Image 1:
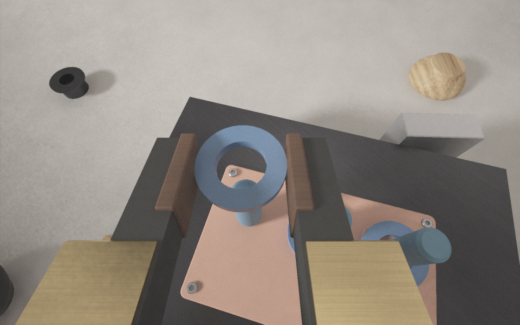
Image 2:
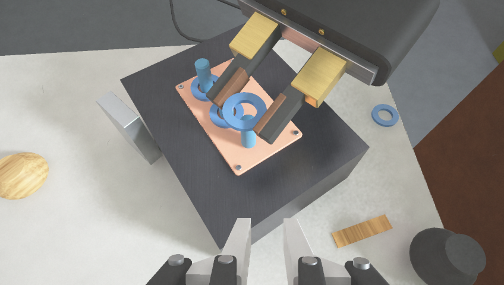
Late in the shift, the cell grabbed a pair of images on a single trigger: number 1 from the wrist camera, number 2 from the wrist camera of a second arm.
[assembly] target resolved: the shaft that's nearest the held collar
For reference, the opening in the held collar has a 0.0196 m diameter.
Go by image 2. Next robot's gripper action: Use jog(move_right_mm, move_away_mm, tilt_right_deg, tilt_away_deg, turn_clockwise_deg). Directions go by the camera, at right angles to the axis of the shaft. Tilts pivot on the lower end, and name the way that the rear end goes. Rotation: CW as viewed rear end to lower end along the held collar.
jog(2.5, 3.6, -1, 1, 0)
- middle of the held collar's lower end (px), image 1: (241, 168)
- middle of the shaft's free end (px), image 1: (245, 192)
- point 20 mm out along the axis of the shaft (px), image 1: (242, 175)
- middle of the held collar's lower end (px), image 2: (244, 112)
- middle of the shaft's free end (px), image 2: (248, 120)
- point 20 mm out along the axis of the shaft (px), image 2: (247, 106)
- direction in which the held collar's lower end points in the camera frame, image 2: [-0.02, 0.47, 0.88]
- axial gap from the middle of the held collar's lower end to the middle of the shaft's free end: 16.0 mm
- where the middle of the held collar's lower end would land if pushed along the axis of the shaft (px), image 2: (245, 124)
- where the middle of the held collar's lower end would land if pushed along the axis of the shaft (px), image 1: (244, 183)
